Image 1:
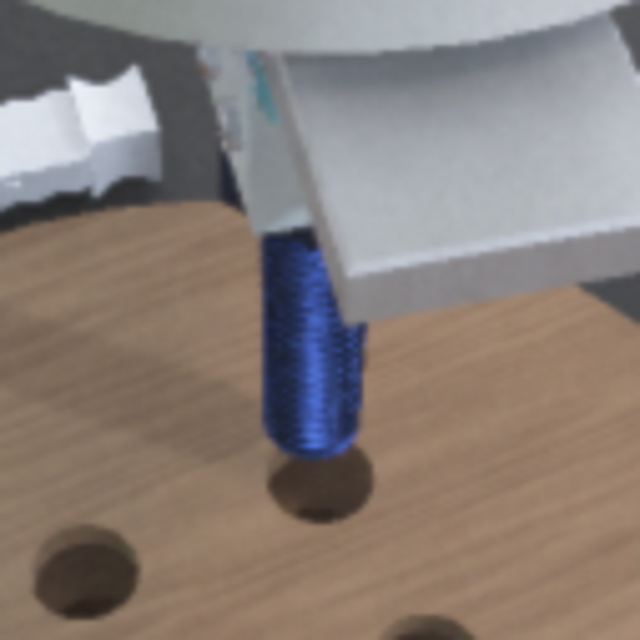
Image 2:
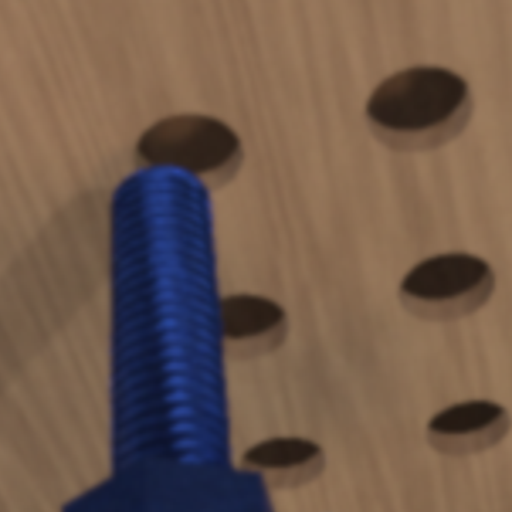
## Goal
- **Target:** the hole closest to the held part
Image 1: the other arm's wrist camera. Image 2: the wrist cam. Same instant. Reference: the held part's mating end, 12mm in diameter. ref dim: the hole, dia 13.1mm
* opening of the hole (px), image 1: (320, 477)
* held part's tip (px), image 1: (311, 420)
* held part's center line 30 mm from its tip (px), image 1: (316, 260)
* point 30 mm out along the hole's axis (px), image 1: (328, 325)
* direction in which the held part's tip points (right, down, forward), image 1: [-0.02, 0.46, 0.89]
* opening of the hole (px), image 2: (188, 156)
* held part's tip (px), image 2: (160, 202)
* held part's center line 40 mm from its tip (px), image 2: (172, 482)
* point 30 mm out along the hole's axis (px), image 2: (198, 342)
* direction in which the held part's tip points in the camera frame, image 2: [-0.07, -0.60, 0.79]
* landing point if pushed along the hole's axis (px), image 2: (159, 160)
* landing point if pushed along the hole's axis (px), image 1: (309, 455)

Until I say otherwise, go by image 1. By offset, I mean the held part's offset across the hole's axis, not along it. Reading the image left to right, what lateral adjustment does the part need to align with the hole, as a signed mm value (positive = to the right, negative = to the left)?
+1 mm

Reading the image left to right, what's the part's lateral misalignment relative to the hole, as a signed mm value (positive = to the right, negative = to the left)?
-1 mm

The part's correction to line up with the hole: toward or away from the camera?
Toward

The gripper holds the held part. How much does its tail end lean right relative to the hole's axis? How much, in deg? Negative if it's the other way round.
0
